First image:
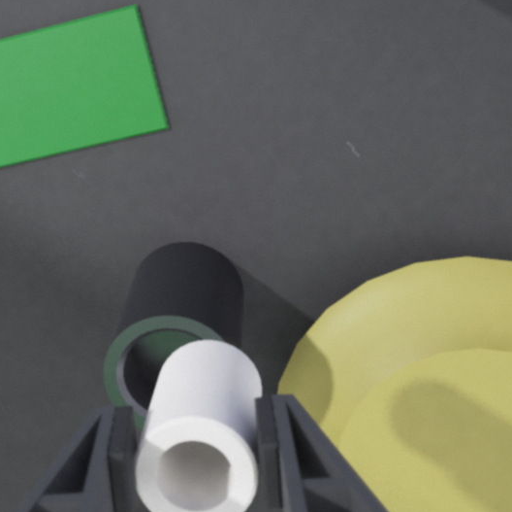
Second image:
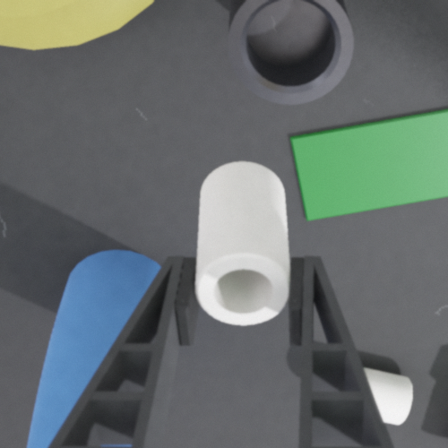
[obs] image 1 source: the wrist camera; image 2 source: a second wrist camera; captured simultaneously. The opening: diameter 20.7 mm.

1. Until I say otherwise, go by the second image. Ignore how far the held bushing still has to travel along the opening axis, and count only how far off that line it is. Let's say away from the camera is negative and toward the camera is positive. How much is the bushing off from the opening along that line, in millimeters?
-18 mm
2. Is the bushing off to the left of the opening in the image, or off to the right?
It's off to the left.
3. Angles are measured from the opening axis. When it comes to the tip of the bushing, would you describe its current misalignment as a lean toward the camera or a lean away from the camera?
Toward
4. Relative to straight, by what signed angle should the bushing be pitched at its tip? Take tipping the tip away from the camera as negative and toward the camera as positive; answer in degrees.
-6°
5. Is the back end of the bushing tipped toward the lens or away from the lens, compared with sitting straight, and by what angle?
Away from the lens, 6°
